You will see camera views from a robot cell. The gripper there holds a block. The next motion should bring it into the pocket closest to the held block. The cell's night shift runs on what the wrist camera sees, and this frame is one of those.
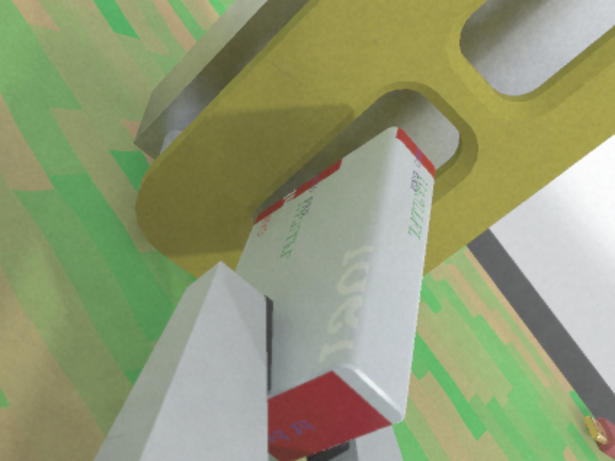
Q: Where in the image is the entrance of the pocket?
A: x=353, y=193
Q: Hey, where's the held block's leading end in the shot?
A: x=341, y=195
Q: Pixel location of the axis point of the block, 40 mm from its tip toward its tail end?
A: x=281, y=411
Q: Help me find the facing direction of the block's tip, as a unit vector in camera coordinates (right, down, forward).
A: [0.21, -0.65, 0.73]
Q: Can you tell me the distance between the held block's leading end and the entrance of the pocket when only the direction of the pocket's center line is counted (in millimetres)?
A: 4.6 mm
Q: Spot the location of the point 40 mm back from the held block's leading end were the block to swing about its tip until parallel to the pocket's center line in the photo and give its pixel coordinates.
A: x=362, y=396
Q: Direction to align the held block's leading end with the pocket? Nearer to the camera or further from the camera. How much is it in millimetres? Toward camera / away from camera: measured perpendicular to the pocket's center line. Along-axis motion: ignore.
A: Further, 2.8 mm
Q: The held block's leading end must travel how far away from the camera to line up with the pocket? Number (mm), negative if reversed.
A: 2.8
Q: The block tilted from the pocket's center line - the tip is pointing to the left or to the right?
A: Right
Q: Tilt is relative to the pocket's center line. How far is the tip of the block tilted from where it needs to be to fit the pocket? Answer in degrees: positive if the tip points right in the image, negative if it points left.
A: +13°
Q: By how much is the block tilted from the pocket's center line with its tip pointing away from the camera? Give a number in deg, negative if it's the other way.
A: -3
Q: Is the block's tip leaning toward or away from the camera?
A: It's leaning toward the camera.
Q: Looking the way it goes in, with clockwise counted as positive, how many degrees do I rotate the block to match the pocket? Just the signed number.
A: -3
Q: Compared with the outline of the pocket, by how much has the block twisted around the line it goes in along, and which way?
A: Clockwise, 3°.
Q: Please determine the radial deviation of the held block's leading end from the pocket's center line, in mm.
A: 3.4 mm
